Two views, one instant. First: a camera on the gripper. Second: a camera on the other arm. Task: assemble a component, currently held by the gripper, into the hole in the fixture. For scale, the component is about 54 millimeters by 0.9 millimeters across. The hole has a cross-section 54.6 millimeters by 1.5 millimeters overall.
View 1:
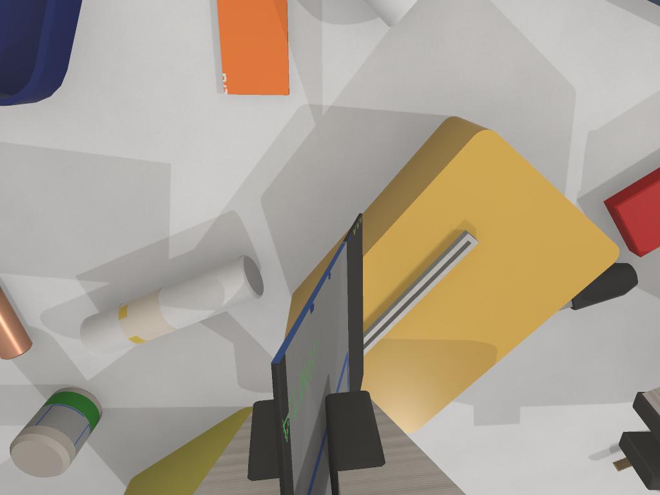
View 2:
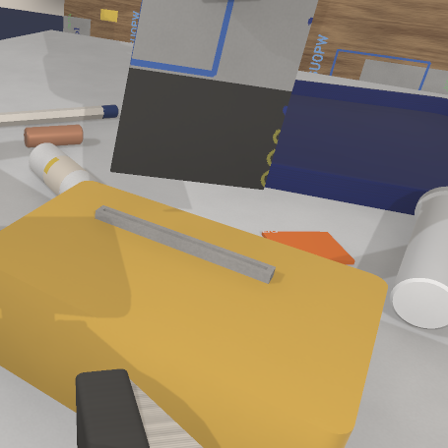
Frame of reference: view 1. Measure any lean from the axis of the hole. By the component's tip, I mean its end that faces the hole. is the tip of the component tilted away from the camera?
yes
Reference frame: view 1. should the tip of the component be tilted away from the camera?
no
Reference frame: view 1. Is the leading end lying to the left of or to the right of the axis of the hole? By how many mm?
Left, 15.9 mm
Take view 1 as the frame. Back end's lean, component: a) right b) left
b
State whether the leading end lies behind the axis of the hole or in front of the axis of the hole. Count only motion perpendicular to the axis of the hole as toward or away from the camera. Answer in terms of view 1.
In front
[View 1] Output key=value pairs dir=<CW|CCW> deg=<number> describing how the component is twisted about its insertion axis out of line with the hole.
dir=CCW deg=41
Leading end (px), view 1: (361, 297)
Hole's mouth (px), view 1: (412, 299)
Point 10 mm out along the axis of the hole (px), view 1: (417, 314)
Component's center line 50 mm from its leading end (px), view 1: (335, 389)
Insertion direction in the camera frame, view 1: [0.01, -0.39, 0.92]
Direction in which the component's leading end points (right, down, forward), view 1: [0.18, -0.27, 0.95]
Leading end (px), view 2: (188, 180)
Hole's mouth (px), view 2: (178, 236)
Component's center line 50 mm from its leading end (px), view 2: (225, 24)
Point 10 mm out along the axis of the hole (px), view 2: (183, 208)
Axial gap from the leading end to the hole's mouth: 10.6 mm
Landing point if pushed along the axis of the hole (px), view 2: (183, 208)
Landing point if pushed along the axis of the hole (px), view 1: (359, 282)
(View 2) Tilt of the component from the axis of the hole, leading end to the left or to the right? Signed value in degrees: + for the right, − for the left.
-3
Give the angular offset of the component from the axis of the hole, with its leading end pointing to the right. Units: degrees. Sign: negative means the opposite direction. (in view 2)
-3
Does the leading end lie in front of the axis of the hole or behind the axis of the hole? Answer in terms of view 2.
Behind
